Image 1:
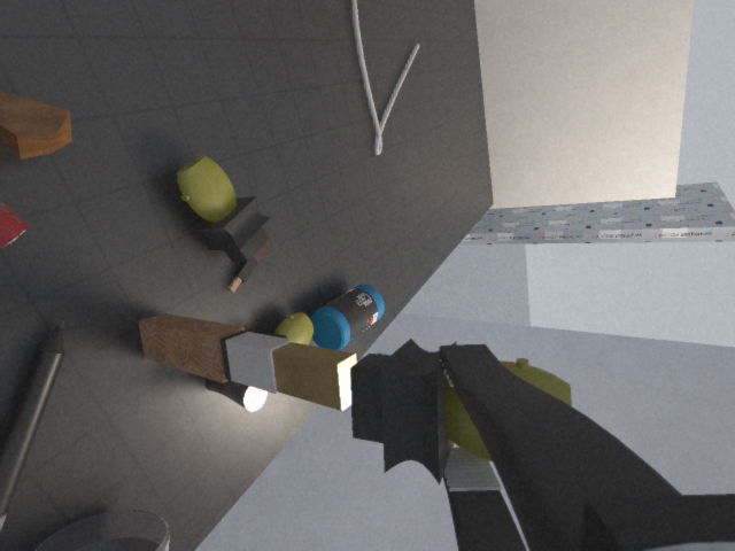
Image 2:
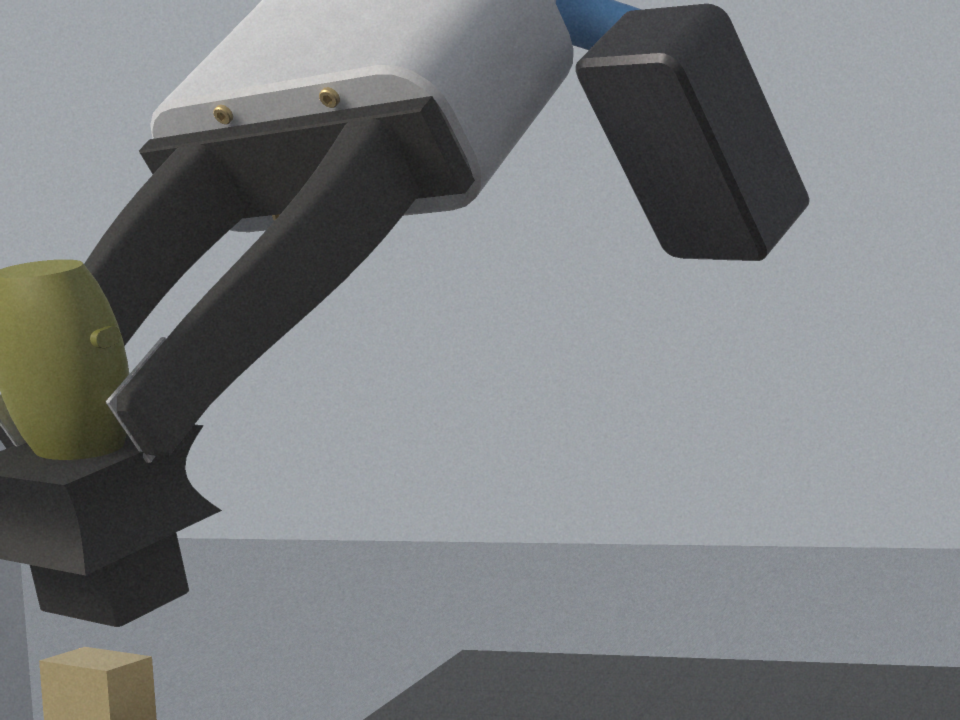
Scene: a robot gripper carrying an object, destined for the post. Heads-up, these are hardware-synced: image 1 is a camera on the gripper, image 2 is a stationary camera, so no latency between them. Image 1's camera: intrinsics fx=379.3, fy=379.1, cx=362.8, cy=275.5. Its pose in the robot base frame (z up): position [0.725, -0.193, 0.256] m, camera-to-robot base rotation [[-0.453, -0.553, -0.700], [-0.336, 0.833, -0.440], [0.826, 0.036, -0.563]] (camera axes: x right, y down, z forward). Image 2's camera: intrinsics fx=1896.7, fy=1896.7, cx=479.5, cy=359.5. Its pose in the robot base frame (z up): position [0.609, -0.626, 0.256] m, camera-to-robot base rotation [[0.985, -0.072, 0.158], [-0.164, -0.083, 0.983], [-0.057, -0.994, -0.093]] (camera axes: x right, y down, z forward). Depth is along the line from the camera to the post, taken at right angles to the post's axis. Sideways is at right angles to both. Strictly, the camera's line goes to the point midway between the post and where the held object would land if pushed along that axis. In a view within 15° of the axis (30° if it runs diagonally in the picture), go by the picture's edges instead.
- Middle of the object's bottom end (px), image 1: (361, 393)
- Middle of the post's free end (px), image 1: (349, 381)
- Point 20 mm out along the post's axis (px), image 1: (389, 391)
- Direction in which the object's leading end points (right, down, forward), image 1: [-0.92, 0.00, 0.40]
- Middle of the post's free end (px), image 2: (95, 658)
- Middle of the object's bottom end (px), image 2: (114, 601)
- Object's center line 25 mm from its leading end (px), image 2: (89, 491)
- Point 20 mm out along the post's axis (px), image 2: (88, 565)
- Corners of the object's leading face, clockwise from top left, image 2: (37, 611), (111, 575), (192, 591), (118, 628)
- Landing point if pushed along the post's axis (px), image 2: (118, 651)
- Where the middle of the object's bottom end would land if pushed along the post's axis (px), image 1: (339, 388)

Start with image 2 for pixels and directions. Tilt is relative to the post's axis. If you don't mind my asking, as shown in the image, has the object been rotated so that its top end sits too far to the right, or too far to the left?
Its top end sits 8° too far to the left.

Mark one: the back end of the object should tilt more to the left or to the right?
right

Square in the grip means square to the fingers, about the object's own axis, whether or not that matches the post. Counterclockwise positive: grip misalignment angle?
-6°

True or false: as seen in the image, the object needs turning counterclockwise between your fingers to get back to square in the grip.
True

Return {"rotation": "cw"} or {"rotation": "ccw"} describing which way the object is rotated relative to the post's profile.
{"rotation": "cw"}

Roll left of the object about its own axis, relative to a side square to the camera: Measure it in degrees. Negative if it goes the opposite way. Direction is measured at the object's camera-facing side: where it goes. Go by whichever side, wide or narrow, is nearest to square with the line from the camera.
-34

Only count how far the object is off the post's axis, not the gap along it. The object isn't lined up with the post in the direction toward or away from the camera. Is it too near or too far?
Too far

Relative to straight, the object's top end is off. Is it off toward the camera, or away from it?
toward

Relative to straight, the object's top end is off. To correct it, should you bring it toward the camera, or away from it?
away

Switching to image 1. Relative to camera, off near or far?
Near

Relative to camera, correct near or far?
Far

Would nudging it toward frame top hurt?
No

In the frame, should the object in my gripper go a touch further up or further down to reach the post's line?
up
